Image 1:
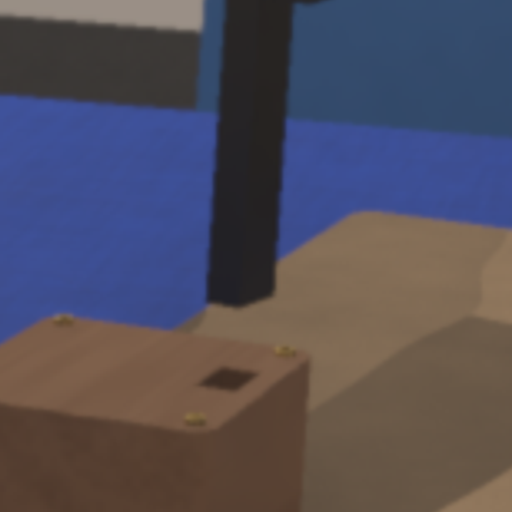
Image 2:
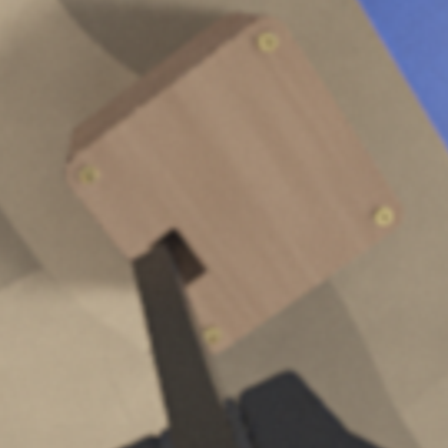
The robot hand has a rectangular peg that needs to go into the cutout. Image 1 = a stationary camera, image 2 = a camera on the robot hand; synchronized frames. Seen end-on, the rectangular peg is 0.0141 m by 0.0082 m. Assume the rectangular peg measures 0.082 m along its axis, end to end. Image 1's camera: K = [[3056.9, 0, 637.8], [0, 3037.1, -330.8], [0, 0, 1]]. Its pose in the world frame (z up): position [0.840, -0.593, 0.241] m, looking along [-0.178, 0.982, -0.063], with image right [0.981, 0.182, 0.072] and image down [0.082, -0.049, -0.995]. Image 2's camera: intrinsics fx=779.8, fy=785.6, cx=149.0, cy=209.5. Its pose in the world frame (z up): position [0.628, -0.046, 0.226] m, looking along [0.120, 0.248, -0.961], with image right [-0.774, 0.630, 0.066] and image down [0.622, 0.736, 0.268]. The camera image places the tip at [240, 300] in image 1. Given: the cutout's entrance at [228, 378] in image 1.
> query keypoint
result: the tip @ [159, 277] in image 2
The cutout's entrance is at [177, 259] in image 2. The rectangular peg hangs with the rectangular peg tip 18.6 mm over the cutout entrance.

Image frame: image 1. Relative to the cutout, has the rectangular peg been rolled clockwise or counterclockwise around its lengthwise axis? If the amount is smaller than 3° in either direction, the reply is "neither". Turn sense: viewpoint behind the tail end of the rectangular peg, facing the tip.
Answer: Clockwise

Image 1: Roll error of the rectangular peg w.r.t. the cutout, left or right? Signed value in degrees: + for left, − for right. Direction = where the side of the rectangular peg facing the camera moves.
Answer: 10.9

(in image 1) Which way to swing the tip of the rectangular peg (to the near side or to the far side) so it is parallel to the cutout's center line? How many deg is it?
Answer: Far side, 2.7°

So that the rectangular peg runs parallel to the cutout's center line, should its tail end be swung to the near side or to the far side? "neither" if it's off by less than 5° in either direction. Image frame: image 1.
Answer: neither

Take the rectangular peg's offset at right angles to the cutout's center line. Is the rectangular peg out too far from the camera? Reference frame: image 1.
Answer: No

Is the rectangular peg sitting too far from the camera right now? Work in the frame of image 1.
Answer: No
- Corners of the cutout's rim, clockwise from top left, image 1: [196, 385], [221, 366], [260, 372], [235, 391]
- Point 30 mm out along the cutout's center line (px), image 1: [237, 239]
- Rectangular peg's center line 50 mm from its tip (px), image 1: [255, 62]
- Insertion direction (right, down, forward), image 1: [-0.07, 1.00, 0.06]
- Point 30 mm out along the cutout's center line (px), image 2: [191, 306]
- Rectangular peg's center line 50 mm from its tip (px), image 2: [195, 393]
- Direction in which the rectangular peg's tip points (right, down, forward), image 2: [-0.10, -0.29, 0.95]
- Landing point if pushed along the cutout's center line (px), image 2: [154, 250]
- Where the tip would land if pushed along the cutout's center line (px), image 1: [234, 387]
